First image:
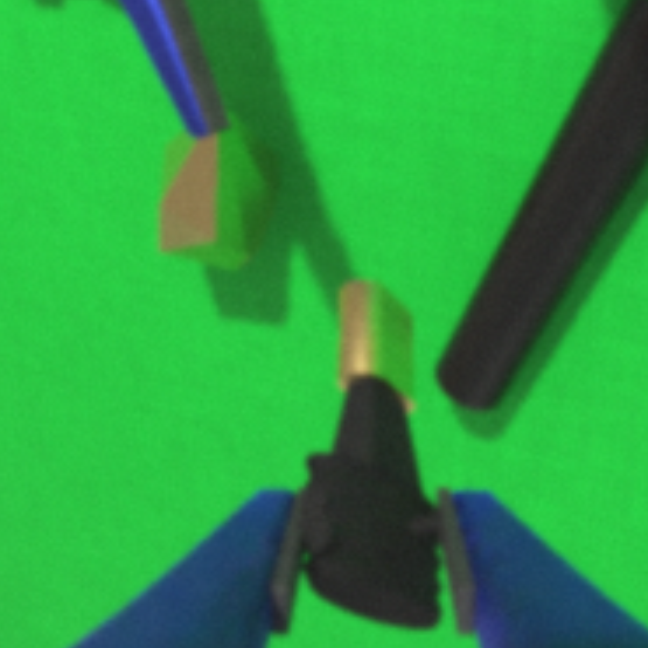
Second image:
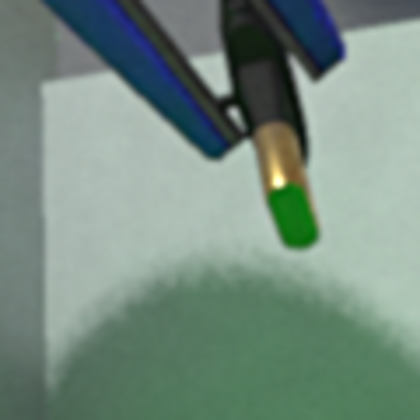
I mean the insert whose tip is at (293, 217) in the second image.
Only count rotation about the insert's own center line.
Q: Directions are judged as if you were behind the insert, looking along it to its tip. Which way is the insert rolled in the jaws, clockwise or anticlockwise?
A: anticlockwise

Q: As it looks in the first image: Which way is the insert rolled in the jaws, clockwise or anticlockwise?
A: anticlockwise

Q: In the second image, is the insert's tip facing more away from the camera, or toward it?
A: toward
